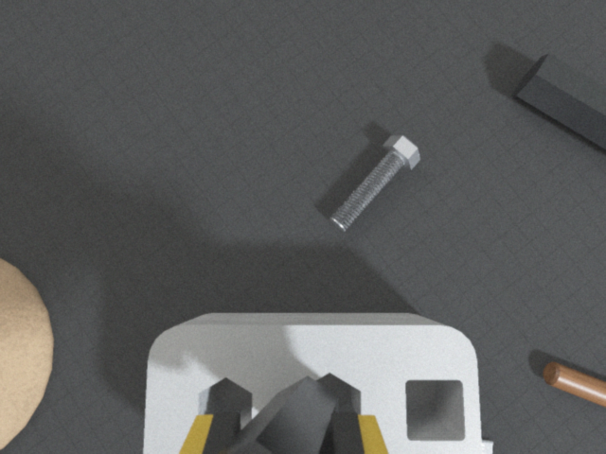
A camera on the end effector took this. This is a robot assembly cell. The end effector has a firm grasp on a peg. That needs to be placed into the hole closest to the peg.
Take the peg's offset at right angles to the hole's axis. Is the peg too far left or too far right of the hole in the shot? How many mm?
Left, 8 mm

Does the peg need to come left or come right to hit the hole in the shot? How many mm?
Right, 8 mm

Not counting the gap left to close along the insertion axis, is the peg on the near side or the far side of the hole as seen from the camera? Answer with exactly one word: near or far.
near

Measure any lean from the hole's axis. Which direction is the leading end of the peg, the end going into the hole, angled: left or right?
right

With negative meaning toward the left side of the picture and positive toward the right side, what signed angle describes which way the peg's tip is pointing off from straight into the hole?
+9°

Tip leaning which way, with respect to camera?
Away from the camera.

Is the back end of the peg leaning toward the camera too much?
Yes
